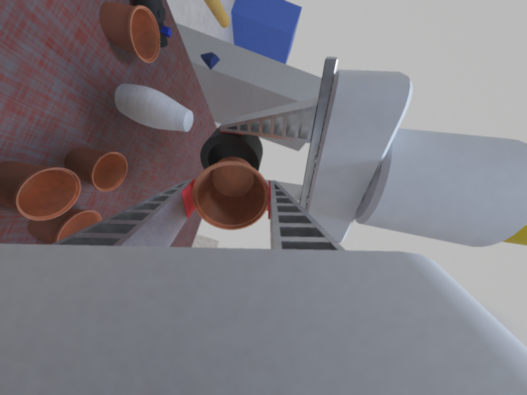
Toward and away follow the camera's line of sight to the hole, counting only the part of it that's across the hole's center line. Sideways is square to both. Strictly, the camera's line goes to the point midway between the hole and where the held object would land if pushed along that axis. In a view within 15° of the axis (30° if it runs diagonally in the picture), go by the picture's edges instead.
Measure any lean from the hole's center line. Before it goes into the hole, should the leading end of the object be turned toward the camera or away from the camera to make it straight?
toward
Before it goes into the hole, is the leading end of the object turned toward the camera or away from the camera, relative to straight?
away
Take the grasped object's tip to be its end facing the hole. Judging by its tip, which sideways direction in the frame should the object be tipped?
Right
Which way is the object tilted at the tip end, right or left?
Left
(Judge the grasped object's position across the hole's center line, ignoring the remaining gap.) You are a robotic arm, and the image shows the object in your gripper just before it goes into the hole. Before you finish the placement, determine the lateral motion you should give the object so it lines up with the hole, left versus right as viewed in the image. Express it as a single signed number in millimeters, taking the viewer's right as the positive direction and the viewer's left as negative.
-7.1 mm
